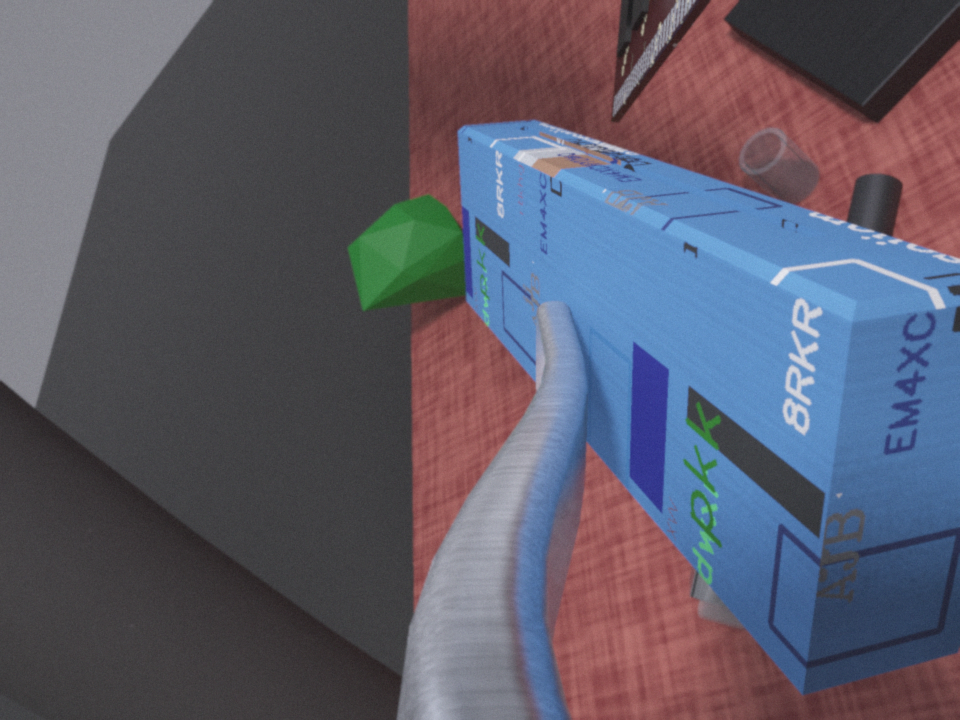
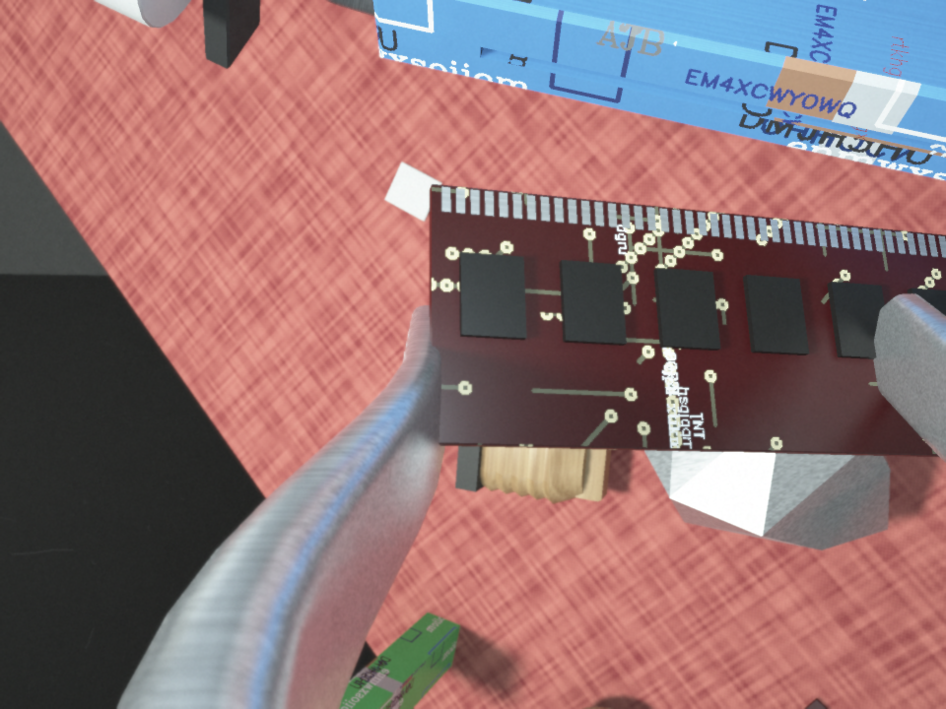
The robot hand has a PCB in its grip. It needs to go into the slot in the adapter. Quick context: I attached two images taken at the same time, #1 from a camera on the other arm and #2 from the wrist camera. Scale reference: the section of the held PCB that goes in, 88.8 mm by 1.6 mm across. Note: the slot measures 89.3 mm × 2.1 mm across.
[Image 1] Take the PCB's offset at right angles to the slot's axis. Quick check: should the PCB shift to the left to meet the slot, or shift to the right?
It should shift to the left.

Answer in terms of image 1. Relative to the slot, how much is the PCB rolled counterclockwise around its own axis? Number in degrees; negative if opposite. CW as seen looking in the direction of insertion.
-16

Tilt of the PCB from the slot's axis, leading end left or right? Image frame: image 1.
Left

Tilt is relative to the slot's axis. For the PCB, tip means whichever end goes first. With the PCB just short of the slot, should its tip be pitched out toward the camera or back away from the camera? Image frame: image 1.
Back away from the camera

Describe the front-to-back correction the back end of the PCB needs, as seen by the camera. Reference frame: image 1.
Leaning toward the camera

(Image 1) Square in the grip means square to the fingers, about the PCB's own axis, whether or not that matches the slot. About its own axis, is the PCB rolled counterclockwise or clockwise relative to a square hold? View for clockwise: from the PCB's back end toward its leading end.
Clockwise

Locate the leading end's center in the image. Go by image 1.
(671, 46)

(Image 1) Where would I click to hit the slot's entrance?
(618, 162)

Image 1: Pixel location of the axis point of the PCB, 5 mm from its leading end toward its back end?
(674, 8)

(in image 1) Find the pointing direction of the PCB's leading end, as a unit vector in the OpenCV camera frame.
[-0.08, 1.00, 0.04]

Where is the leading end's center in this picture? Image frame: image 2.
(724, 214)

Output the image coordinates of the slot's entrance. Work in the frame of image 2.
(767, 113)

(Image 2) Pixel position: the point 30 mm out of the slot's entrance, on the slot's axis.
(739, 276)

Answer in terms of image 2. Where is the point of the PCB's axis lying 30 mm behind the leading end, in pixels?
(746, 414)

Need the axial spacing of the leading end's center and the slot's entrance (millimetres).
15 mm

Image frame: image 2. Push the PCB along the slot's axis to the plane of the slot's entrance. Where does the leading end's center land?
(739, 139)

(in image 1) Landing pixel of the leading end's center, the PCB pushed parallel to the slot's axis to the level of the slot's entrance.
(666, 161)
